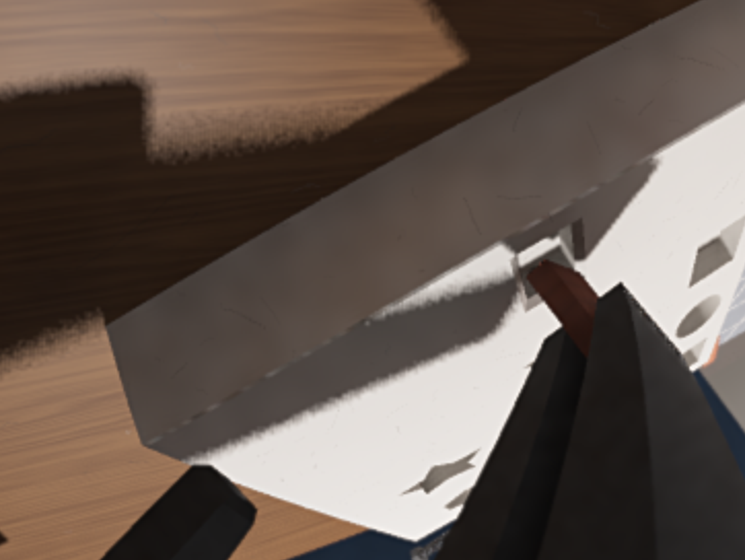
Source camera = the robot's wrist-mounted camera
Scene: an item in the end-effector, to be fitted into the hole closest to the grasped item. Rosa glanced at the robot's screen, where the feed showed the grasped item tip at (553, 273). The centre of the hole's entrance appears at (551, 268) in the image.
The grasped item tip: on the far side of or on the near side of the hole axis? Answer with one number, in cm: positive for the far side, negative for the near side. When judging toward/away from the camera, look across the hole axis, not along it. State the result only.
0.1
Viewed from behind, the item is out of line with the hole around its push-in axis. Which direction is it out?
Counterclockwise
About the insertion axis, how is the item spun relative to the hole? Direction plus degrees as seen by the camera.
CCW 25°
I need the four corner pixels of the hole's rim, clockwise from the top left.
(518, 258), (575, 225), (579, 277), (531, 306)
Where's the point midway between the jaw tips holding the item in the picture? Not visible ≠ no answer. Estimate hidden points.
(612, 340)
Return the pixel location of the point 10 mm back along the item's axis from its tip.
(585, 315)
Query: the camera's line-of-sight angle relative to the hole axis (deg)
68°
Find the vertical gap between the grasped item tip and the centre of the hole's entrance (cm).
0.0 cm
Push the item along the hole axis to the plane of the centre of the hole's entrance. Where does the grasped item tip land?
(551, 271)
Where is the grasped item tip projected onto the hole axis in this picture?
(552, 270)
